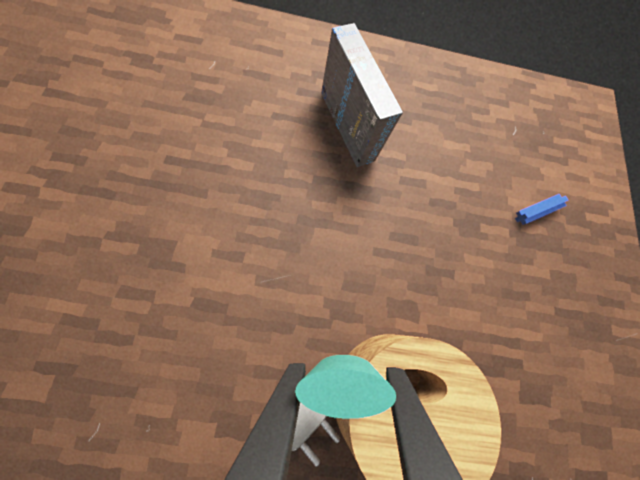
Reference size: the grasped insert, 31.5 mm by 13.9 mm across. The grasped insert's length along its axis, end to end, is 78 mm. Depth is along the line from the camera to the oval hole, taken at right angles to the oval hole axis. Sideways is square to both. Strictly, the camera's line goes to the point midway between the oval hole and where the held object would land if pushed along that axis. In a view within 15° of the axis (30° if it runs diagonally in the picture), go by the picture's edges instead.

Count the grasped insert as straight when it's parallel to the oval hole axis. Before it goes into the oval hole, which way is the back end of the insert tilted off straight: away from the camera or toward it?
The back end is tilted 11.4° toward the camera.
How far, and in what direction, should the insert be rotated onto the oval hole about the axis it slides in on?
6.7 degrees clockwise
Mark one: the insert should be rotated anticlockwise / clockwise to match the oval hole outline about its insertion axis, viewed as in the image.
clockwise
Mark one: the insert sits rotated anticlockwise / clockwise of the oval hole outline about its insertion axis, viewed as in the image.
anticlockwise
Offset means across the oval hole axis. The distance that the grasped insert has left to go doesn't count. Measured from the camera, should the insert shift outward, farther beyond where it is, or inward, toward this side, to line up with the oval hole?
Outward
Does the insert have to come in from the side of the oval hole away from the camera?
No
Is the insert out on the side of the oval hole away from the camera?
No
